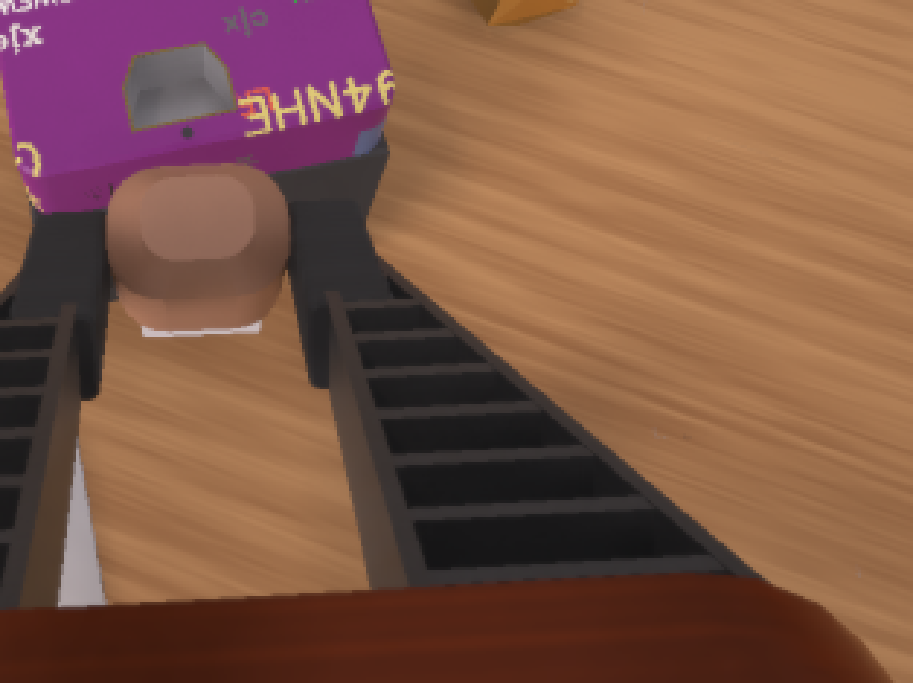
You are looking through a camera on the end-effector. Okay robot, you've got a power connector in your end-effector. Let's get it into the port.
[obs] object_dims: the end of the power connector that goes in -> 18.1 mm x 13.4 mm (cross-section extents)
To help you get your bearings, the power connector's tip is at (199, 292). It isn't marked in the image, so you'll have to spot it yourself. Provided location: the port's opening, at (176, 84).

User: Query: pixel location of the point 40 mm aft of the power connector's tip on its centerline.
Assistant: (197, 221)
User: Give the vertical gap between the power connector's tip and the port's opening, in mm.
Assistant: 10.3 mm
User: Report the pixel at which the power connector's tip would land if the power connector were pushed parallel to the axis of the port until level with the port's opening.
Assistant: (200, 309)
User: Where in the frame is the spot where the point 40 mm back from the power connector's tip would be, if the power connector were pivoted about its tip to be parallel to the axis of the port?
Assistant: (195, 213)
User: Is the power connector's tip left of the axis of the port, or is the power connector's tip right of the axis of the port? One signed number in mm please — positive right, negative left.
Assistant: 1.7
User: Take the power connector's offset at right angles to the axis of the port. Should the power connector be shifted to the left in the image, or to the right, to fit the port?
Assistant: It should be shifted to the left.
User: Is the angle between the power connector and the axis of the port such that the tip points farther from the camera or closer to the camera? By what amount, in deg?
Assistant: farther, 2°
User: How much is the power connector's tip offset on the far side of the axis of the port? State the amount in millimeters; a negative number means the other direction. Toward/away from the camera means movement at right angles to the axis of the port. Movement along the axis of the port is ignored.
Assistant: -41.4
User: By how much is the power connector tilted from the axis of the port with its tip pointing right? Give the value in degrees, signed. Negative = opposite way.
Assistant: 0
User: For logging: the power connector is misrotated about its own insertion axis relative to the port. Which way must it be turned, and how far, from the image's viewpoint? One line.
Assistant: counterclockwise 9 degrees
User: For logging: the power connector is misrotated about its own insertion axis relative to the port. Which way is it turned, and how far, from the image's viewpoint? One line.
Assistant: clockwise 9 degrees
